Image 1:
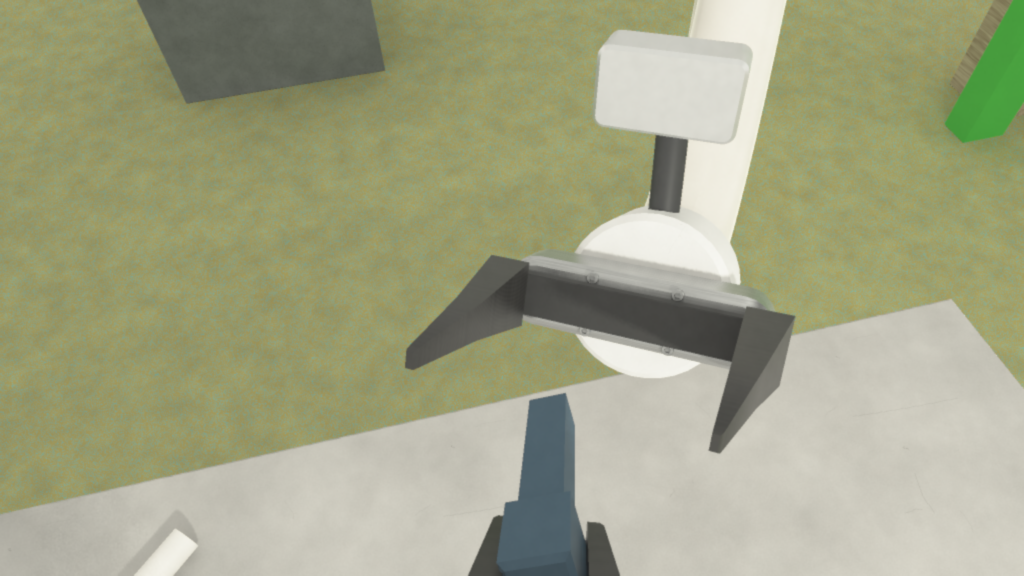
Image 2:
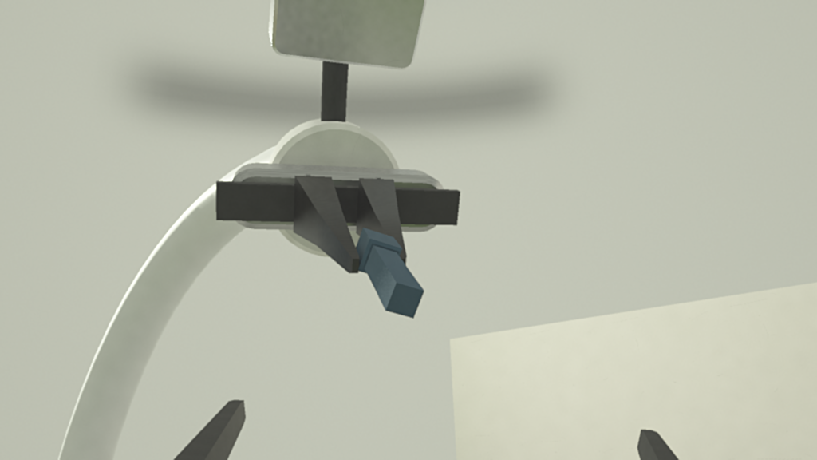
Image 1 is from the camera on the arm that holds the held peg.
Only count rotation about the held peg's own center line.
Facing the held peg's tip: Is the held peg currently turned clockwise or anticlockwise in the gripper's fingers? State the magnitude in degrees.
Clockwise, 17°

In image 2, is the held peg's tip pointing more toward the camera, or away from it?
Toward
